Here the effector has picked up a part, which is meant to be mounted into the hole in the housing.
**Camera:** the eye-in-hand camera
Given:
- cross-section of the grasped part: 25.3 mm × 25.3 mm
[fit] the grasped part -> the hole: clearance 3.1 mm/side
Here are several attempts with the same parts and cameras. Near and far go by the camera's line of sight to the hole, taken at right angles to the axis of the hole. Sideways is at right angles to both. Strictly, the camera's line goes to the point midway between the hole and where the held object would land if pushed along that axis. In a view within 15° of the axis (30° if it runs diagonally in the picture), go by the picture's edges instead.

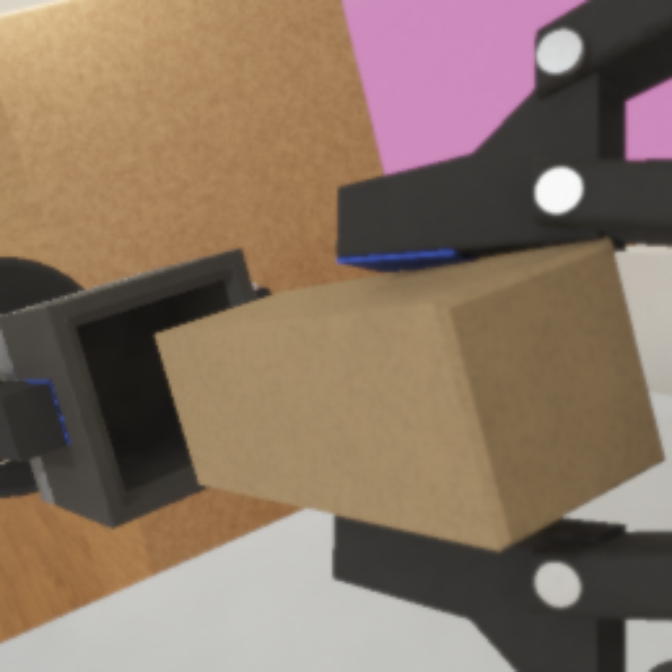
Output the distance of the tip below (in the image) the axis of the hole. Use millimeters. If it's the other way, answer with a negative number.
0
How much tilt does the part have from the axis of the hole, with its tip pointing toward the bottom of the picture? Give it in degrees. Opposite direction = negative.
0
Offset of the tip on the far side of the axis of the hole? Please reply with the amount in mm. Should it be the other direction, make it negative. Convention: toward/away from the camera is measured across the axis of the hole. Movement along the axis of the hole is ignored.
1
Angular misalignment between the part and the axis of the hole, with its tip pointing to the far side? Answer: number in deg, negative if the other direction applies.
0
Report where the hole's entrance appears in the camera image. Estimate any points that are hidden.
(180, 382)

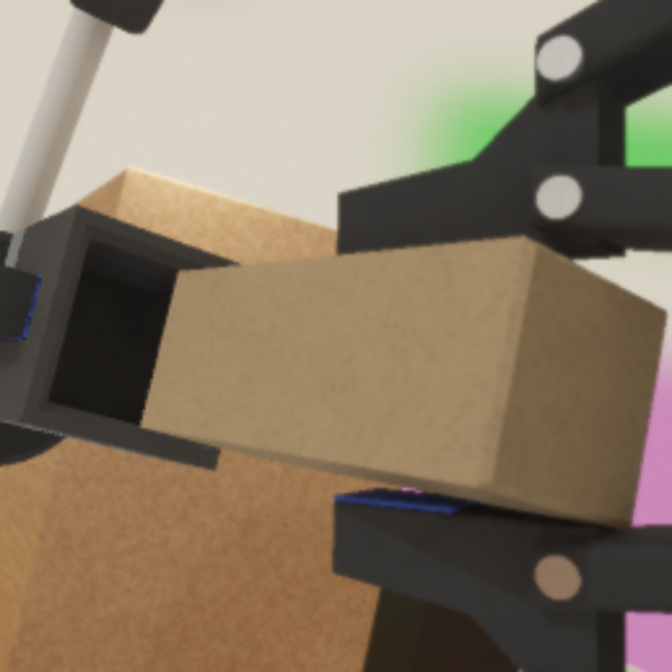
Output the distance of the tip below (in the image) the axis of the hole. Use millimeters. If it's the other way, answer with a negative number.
5
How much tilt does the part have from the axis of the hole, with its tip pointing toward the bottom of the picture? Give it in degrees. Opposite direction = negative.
-2
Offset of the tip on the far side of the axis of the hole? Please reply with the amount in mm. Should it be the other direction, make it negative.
1
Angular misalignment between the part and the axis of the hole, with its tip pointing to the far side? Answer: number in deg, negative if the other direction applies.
-6
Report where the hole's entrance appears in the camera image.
(148, 341)

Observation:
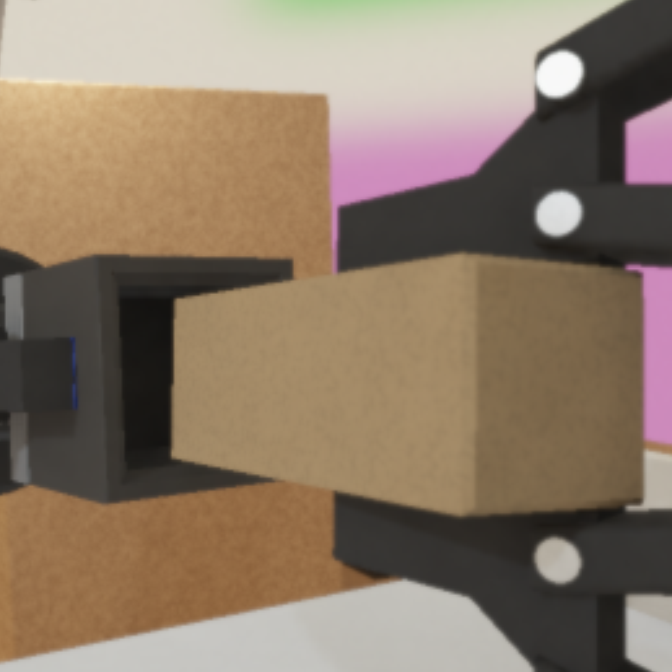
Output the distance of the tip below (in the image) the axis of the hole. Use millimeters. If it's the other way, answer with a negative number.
1
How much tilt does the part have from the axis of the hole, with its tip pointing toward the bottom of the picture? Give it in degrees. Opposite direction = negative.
0
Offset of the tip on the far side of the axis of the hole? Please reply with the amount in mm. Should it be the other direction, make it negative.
0
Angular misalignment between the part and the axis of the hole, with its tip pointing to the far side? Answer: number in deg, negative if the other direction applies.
5
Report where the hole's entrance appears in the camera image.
(206, 373)

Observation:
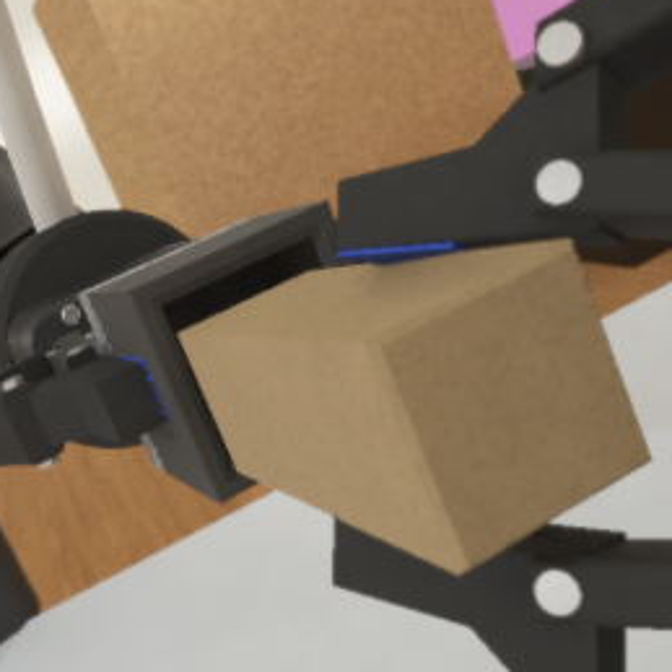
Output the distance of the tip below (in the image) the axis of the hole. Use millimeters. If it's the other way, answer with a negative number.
4
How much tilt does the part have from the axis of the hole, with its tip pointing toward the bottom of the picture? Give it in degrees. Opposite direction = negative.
1
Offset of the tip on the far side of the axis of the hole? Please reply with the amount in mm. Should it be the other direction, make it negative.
-4
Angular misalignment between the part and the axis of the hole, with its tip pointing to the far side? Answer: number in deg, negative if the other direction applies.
2
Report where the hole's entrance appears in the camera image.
(275, 350)

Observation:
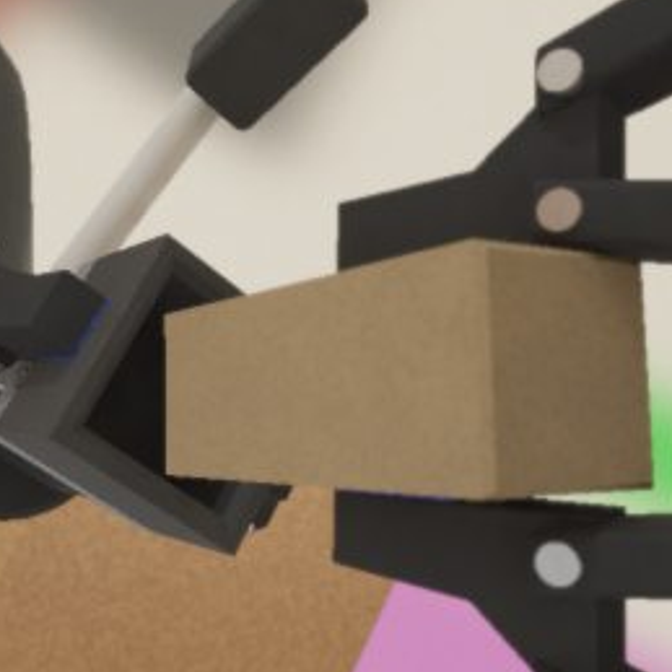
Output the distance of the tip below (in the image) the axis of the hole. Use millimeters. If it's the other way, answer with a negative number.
0
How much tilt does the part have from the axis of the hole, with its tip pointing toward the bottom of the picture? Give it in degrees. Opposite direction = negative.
2
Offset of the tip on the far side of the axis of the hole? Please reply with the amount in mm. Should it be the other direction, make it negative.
0
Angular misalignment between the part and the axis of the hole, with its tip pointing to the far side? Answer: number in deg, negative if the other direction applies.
-1
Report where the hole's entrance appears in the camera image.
(202, 395)

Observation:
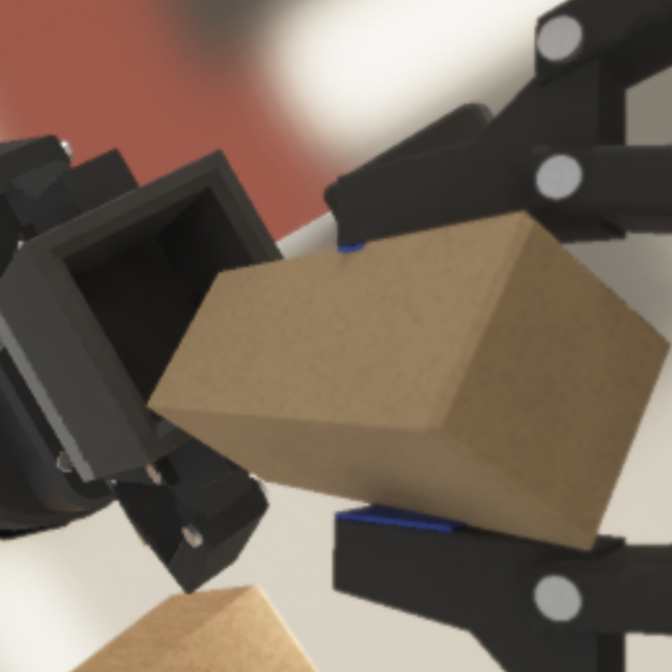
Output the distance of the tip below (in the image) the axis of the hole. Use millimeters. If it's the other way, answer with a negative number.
16
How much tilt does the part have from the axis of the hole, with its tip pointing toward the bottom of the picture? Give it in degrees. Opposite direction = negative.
-11
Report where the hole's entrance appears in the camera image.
(188, 297)

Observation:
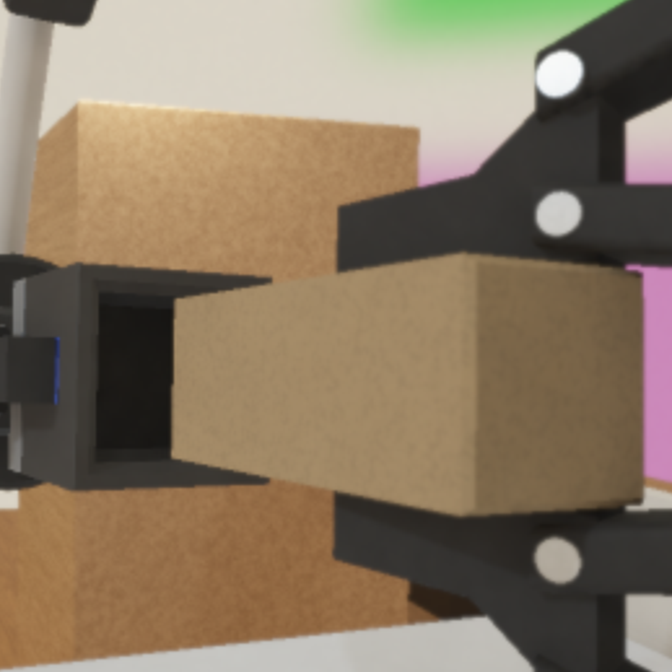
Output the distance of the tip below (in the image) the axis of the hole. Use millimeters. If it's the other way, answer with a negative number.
0
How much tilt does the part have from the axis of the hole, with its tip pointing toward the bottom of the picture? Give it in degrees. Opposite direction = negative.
0
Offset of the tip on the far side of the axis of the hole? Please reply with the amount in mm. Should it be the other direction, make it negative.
0
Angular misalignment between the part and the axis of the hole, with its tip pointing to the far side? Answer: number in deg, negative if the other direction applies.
0
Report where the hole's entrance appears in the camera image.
(178, 378)

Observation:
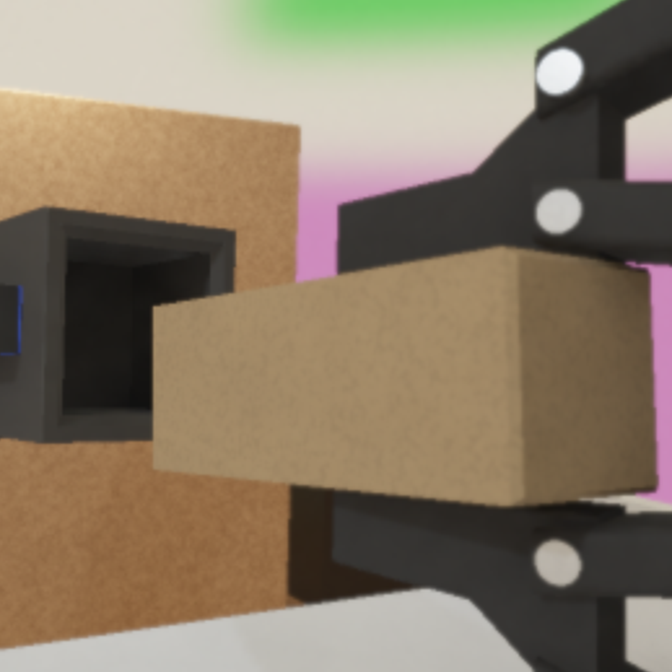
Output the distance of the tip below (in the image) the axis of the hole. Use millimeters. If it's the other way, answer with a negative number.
10
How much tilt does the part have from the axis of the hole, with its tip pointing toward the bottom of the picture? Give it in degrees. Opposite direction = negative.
2
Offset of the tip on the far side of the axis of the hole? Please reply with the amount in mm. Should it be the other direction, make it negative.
-1
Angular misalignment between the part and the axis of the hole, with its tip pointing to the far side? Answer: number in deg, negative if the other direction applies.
0
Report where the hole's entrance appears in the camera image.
(145, 329)
